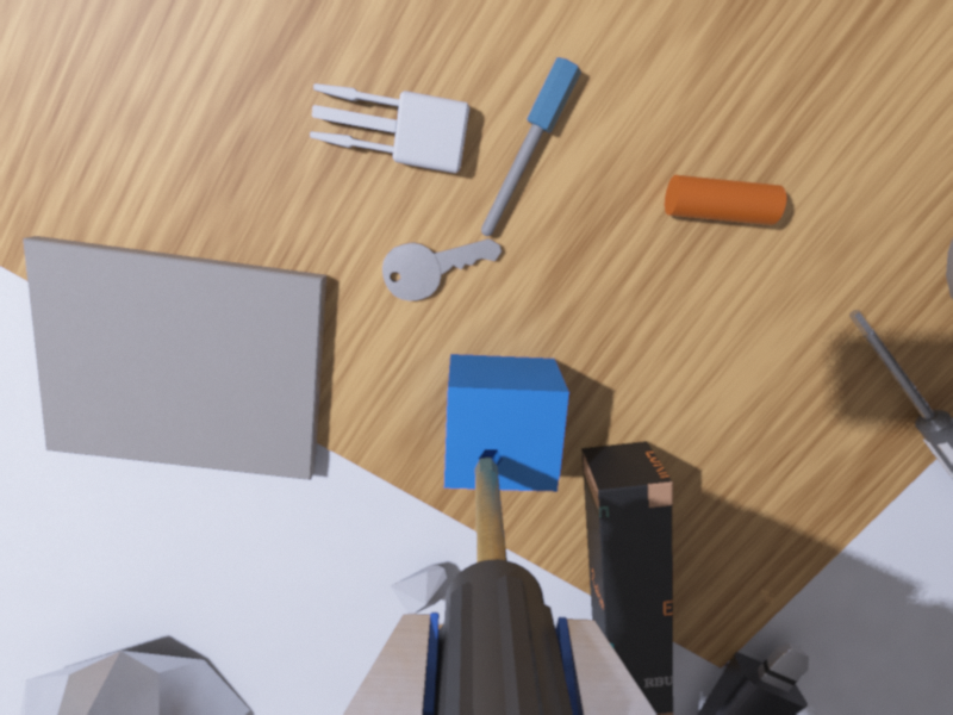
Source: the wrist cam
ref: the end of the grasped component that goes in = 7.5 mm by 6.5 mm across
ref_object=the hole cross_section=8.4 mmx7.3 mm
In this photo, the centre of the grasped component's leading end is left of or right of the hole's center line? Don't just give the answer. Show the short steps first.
Leading end at (486, 466), hole at (490, 458)
Gap along the axis ≈ 6.8 mm
Pushed straight in, it lands at (485, 456)
Its miss has a component of 4.9 px left
Scale that way ≈ 2.93 px/mm
Offset = 4.9 / 2.93 = 1.7 mm
=> Left
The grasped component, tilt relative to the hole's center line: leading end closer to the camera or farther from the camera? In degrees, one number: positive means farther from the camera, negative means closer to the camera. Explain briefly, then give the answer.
If it were straight, the grasped component would be seen about 30° from end-on
It's seen about 26° from end-on
Its tail end leans 30 - 26 = 4° closer to the camera, so its leading end points farther from the camera
=> 4
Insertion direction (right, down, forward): [-0.02, -0.33, 0.94]
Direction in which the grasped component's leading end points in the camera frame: [-0.01, -0.26, 0.97]
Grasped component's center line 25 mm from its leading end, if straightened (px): (489, 510)
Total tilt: 4 degrees
